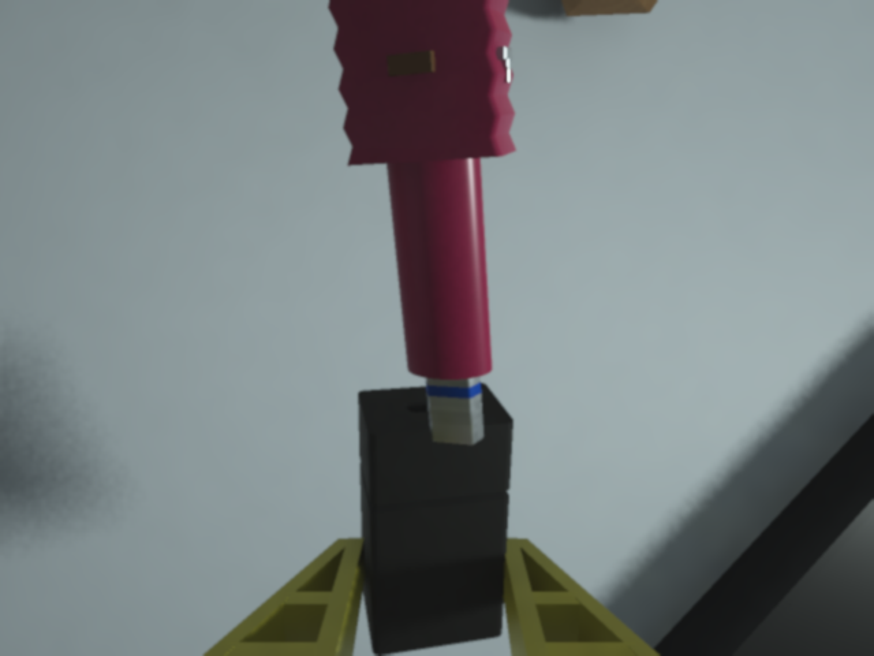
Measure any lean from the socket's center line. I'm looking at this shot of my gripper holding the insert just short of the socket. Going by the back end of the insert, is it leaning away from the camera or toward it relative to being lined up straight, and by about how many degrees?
Toward the camera, 1.7°
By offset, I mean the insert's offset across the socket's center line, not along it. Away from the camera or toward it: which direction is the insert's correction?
Away from the camera.
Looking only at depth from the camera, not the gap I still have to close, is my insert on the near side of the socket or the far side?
It's on the near side.
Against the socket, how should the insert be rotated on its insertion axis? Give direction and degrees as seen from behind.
Anticlockwise 30.8°
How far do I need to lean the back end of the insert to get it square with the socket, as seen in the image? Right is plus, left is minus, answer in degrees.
5.4°
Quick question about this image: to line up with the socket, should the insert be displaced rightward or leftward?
It should be displaced leftward.
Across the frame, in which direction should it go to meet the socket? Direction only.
left
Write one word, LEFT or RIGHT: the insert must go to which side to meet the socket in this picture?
LEFT
